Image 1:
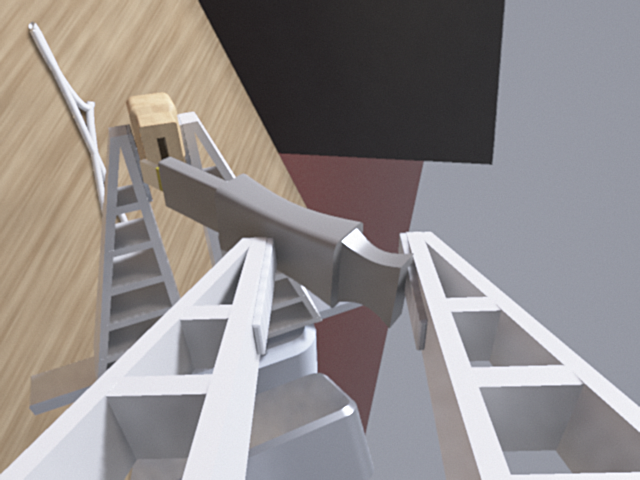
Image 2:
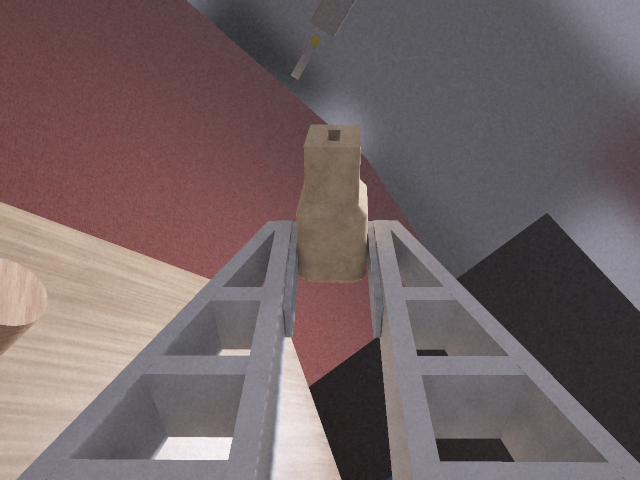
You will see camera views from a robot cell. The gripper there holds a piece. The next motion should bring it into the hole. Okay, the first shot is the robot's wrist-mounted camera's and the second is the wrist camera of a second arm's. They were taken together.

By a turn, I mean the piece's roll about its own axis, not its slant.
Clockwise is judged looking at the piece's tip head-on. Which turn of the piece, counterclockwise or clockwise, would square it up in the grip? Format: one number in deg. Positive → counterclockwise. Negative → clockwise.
-9
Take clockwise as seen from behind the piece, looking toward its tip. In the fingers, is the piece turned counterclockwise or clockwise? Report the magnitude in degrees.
9 degrees clockwise
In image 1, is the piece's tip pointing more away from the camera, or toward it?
away
